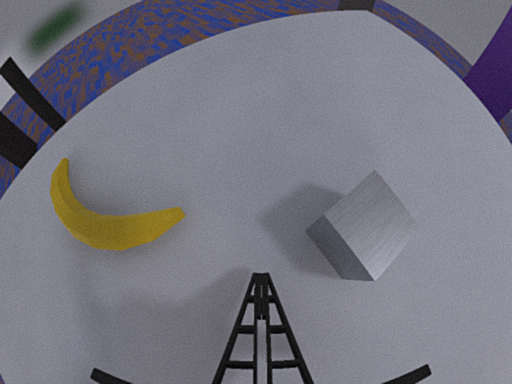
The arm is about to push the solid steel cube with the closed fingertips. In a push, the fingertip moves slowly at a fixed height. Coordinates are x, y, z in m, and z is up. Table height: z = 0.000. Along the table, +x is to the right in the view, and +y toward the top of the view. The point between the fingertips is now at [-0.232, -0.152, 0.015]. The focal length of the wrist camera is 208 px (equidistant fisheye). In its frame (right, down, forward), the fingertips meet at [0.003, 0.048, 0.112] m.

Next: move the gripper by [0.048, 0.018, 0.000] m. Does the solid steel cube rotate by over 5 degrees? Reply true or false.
false

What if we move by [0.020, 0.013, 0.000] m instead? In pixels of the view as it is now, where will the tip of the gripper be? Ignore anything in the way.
[294, 252]
